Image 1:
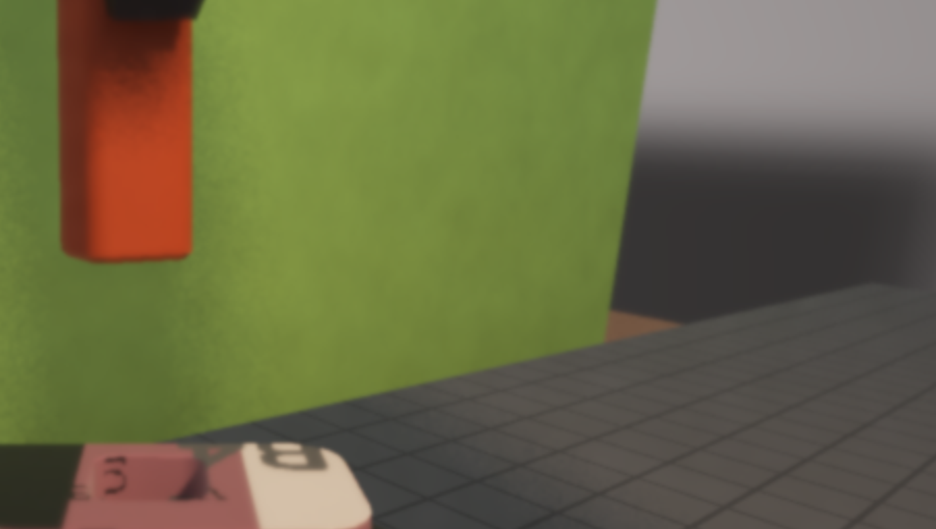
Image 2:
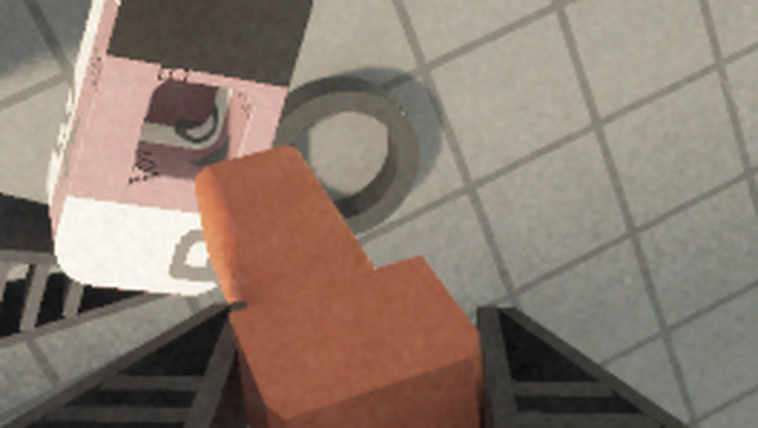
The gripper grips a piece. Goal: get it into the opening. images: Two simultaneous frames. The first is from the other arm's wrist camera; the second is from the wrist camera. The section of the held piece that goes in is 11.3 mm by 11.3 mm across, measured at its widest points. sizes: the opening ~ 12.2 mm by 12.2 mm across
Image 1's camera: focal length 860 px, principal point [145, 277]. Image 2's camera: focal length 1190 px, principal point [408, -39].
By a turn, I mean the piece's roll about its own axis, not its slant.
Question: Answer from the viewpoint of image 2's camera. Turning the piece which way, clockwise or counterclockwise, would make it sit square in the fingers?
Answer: Clockwise
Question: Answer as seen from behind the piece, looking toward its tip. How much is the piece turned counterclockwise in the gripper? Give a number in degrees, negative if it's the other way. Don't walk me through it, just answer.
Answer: 8
